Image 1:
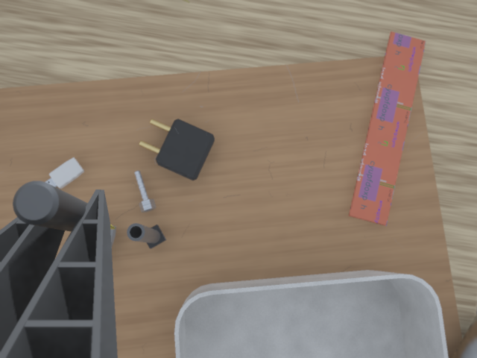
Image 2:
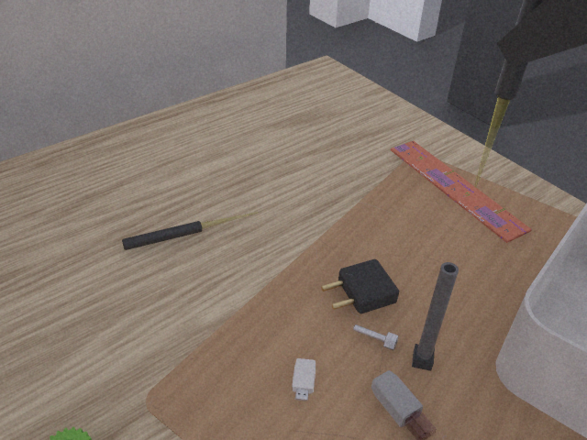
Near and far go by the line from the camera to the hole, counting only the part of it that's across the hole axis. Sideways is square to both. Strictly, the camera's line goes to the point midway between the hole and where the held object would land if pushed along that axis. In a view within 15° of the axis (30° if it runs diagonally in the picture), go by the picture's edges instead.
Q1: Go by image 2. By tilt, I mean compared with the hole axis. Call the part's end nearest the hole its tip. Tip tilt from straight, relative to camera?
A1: 3° toward the camera.
